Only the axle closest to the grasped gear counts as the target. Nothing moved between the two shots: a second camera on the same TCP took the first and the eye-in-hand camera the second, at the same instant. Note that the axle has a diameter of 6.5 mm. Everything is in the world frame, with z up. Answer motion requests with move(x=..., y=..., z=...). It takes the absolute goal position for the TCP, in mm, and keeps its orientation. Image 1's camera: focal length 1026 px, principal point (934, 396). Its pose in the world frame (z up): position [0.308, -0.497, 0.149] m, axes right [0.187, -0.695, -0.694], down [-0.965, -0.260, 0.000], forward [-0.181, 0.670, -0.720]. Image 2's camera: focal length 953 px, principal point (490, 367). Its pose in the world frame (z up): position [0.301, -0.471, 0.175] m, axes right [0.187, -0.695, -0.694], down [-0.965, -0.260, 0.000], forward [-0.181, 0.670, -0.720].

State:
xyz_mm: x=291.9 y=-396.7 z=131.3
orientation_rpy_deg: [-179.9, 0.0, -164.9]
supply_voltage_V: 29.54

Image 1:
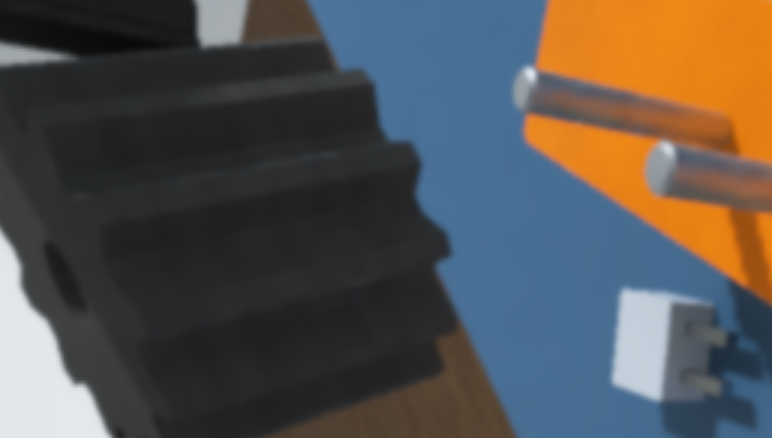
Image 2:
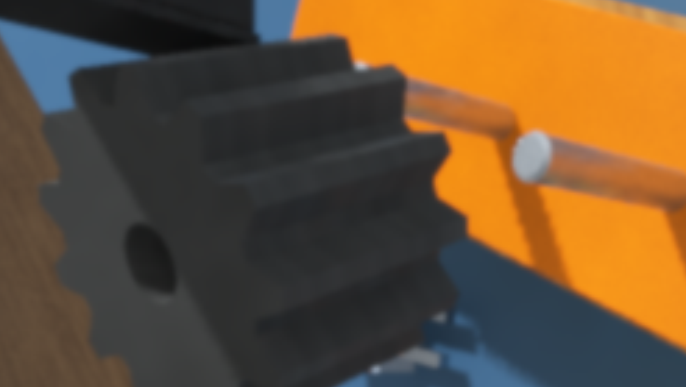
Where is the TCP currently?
x=291.9 y=-396.7 z=131.3
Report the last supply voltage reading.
29.54 V
